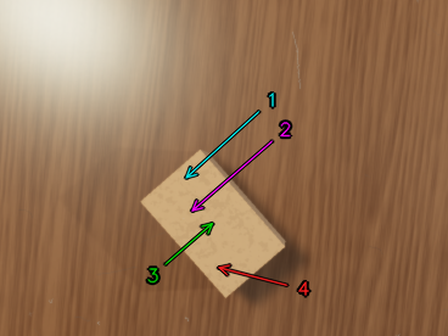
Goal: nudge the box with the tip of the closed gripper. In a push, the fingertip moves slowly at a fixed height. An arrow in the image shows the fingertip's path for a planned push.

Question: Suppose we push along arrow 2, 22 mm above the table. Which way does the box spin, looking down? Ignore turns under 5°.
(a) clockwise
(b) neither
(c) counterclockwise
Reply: c
